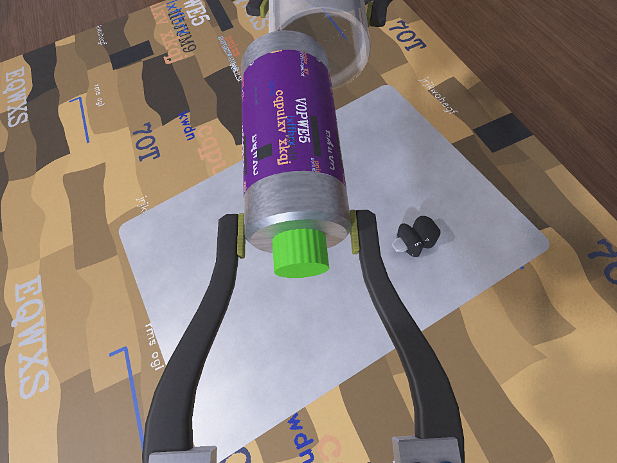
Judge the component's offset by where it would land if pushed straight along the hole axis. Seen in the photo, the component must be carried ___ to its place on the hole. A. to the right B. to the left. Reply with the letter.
A
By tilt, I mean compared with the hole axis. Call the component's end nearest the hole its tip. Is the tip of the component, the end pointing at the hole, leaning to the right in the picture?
No
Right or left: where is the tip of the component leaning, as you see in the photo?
left
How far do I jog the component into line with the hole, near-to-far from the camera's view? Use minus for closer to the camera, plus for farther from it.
+1.4 mm
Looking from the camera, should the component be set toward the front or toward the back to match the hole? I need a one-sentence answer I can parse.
It should be set toward the back.
